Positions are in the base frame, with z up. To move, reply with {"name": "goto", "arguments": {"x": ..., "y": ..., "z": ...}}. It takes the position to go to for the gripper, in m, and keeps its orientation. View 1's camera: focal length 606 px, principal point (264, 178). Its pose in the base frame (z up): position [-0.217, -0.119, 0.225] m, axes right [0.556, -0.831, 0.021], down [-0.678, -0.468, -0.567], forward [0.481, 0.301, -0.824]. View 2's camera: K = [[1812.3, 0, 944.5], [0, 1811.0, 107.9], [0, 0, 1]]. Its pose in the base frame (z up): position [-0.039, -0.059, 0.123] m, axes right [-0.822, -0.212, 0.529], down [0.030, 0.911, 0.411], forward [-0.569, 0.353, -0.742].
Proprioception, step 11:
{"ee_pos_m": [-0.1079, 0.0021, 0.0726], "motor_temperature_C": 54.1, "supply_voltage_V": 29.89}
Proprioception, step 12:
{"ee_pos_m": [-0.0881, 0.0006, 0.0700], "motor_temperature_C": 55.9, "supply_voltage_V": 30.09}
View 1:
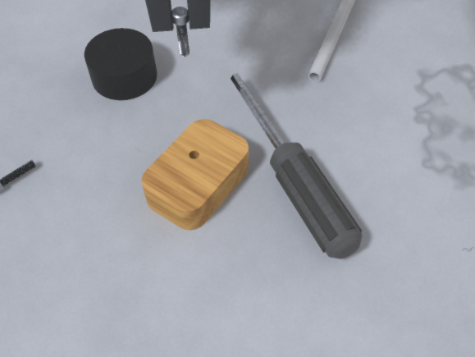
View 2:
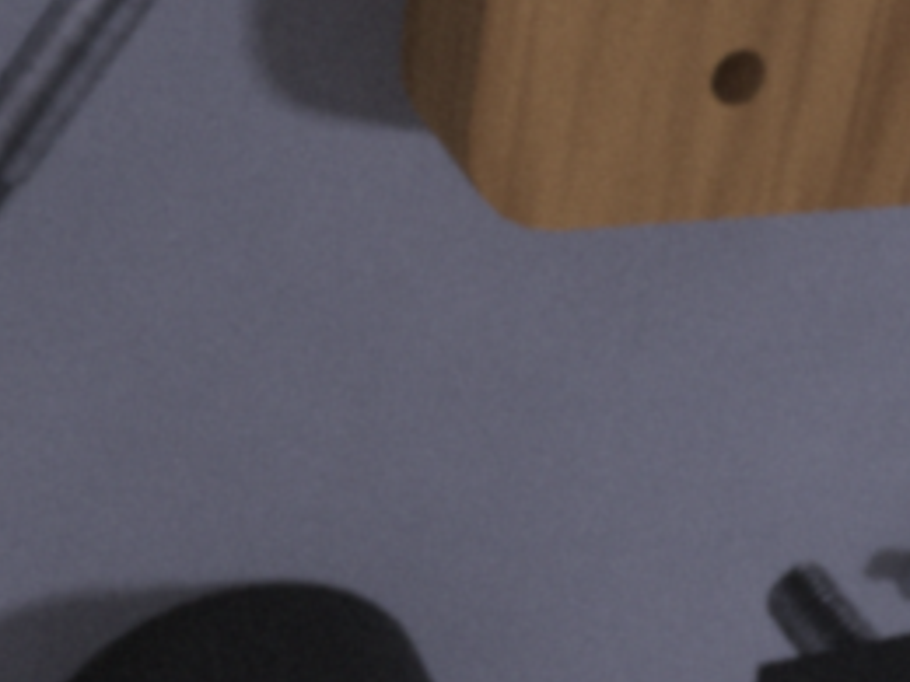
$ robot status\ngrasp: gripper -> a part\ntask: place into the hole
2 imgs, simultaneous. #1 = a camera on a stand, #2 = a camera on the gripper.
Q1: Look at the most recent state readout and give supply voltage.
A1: 30.09 V

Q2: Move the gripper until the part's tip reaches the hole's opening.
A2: {"name": "goto", "arguments": {"x": -0.1028, "y": -0.0115, "z": 0.0289}}

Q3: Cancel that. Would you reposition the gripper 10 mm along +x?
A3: {"name": "goto", "arguments": {"x": -0.0781, "y": 0.0006, "z": 0.0700}}
